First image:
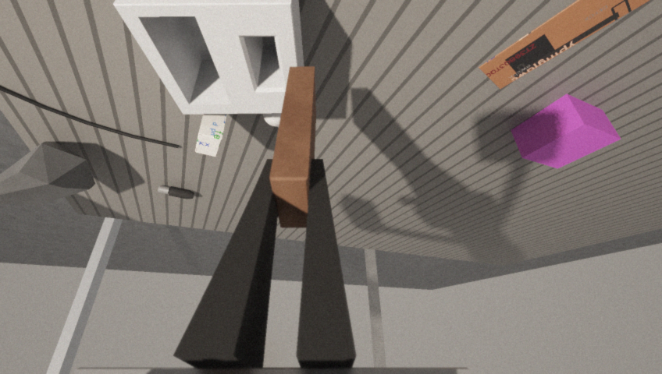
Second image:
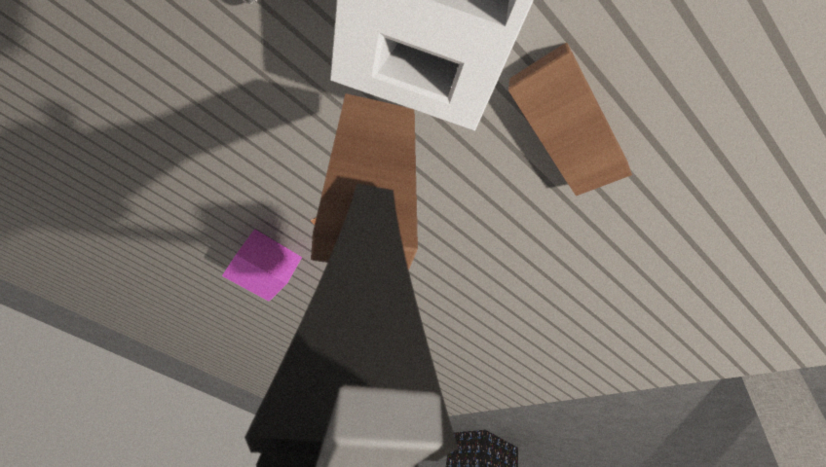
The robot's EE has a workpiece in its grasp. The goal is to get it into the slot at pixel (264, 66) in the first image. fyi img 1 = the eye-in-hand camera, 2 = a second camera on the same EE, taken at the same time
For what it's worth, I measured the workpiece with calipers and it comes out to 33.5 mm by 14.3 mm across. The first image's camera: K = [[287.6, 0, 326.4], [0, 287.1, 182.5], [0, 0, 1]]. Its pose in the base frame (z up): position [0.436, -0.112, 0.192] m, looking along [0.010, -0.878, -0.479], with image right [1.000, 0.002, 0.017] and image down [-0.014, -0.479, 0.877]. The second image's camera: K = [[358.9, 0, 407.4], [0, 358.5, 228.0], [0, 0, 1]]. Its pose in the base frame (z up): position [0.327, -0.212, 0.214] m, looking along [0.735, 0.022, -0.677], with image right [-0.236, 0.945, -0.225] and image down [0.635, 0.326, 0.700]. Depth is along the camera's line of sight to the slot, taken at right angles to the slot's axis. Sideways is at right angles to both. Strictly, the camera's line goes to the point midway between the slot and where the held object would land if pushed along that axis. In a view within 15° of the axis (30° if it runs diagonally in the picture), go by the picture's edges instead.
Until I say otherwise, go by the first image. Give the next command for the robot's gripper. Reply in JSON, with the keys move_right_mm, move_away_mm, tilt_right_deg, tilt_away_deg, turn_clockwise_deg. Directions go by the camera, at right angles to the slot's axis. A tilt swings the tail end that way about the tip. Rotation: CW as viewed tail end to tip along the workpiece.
{"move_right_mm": -24.5, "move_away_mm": -7.5, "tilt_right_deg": 3, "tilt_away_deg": 13, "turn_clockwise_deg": 0}
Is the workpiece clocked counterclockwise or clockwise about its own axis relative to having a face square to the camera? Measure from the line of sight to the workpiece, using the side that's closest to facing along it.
Counterclockwise
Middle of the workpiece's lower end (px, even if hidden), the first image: x=304, y=92
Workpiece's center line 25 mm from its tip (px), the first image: x=301, y=116
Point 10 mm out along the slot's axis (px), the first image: x=263, y=78
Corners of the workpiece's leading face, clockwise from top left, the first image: x=291, y=67, x=313, y=67, x=315, y=113, x=295, y=113
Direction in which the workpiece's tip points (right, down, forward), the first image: [0.00, -0.75, 0.67]
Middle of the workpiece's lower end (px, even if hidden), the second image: x=378, y=113
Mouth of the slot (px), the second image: x=416, y=70
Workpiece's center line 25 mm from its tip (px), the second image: x=374, y=143
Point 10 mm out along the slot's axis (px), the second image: x=411, y=79
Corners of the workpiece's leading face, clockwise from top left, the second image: x=347, y=94, x=412, y=109, x=406, y=131, x=344, y=117
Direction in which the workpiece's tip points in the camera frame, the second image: [0.00, -0.75, 0.67]
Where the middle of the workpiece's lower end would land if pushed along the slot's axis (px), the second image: x=382, y=105
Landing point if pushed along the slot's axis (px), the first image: x=304, y=81
